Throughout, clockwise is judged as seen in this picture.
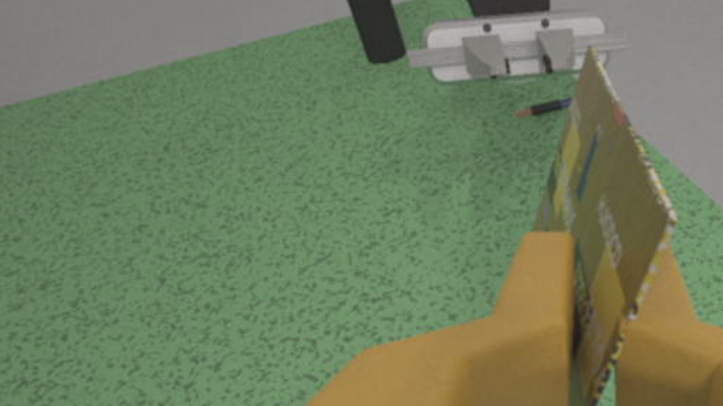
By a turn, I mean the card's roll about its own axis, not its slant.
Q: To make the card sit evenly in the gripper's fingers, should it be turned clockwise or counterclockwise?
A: Counterclockwise
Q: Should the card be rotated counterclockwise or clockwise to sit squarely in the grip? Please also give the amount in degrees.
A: Counterclockwise, 17 deg
